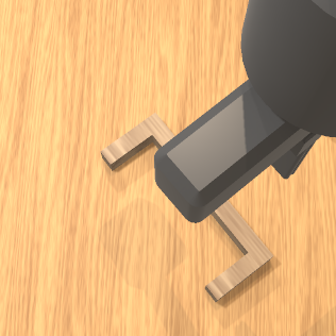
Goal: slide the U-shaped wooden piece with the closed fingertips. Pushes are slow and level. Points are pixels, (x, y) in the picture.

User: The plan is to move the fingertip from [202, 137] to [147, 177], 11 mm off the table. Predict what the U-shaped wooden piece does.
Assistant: It slides, and turns counterclockwise by about 25° (seen from above).
